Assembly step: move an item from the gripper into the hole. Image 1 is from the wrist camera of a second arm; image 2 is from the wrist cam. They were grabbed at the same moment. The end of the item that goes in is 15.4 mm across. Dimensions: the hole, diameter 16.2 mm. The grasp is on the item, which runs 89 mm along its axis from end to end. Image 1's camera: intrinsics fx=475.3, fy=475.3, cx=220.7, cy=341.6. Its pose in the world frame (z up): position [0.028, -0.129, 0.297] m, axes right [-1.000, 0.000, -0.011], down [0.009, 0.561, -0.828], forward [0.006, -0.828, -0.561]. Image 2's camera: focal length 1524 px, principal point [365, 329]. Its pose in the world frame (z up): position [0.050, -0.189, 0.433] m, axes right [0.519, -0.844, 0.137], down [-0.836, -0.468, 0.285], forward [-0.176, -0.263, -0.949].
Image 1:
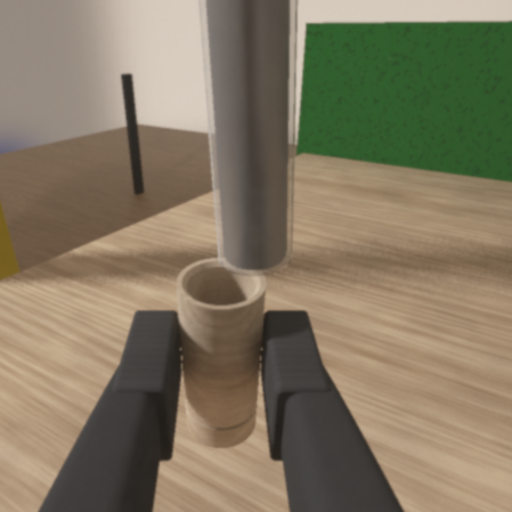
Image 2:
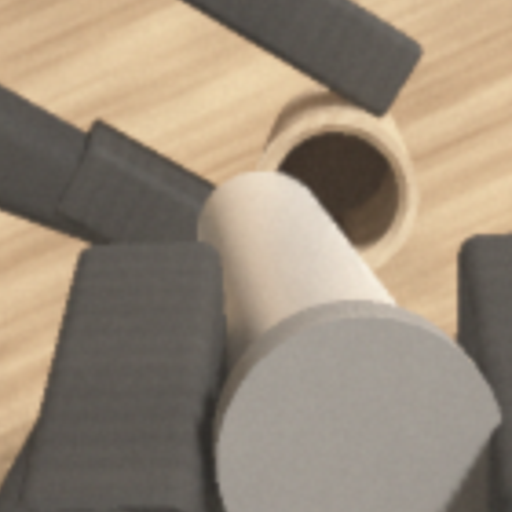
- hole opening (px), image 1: [221, 281]
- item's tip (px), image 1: [255, 260]
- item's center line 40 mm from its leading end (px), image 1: [248, 34]
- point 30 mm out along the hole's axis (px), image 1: [221, 150]
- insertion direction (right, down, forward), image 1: [0.00, 0.75, 0.66]
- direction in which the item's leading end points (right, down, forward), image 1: [0.07, 0.81, 0.59]
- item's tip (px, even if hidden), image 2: [260, 234]
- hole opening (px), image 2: [335, 197]
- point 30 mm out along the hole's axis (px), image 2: [335, 238]
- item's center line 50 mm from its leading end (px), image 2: [302, 324]
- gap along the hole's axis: 9.4 mm
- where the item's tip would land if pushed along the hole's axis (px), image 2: [264, 221]
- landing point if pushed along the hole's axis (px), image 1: [253, 297]
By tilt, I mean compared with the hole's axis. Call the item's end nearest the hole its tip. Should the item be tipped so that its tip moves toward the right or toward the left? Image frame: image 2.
Its tip should move toward the right.
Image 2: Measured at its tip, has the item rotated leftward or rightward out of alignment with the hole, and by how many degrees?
Leftward, 6.7°
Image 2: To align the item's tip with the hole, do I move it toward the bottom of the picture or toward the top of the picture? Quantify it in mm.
up, 3.0 mm
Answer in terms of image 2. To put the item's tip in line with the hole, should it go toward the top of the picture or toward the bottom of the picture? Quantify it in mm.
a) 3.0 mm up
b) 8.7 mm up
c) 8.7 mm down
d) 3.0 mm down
a
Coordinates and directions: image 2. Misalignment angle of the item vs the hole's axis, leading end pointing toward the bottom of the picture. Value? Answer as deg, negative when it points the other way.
0.5
